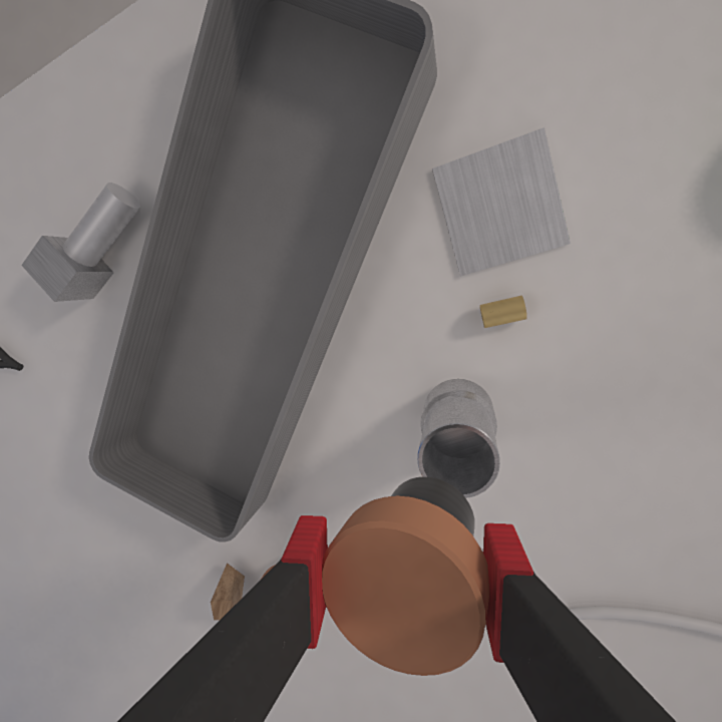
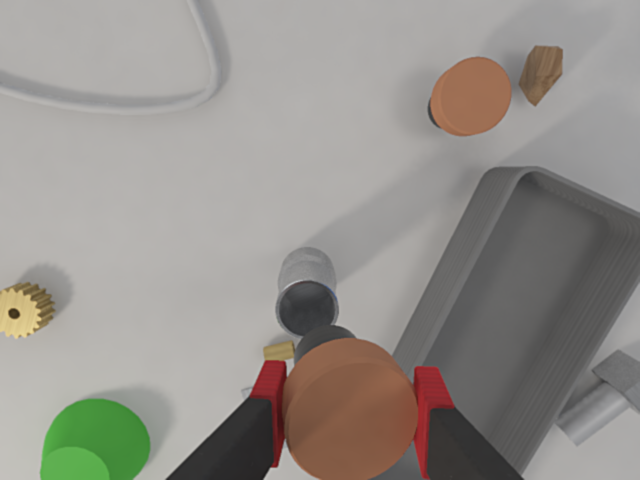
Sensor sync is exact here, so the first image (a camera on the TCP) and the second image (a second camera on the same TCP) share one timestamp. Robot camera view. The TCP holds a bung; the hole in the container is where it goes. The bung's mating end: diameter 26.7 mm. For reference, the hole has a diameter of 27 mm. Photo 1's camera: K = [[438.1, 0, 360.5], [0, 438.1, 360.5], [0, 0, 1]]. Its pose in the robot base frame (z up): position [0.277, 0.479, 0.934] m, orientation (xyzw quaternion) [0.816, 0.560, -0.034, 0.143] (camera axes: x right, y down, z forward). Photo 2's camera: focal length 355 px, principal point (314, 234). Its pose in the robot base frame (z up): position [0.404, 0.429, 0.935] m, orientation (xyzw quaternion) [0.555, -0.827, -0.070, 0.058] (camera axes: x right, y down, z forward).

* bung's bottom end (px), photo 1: (430, 517)
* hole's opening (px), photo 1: (457, 461)
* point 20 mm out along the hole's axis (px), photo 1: (457, 486)
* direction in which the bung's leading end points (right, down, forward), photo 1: [0.36, -0.20, 0.91]
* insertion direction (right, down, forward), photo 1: [0.21, -0.20, 0.96]
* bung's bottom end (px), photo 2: (328, 357)
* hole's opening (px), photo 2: (307, 310)
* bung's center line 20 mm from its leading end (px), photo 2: (341, 390)
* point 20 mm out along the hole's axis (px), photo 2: (306, 328)
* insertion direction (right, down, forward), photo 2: [-0.02, -0.18, 0.98]
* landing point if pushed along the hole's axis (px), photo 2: (323, 311)
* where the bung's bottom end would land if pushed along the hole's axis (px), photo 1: (437, 458)
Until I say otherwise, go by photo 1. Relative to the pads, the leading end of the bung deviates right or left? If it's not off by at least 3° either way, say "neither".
right
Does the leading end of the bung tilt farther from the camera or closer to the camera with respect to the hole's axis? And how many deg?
0.9° closer
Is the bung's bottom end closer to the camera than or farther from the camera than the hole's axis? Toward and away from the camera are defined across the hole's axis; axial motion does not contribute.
closer
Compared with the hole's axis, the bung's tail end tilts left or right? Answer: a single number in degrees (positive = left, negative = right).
+8.5
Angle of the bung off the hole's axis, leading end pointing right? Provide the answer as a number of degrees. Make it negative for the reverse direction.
+8.5
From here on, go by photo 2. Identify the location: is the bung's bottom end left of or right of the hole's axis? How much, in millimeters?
8 mm right
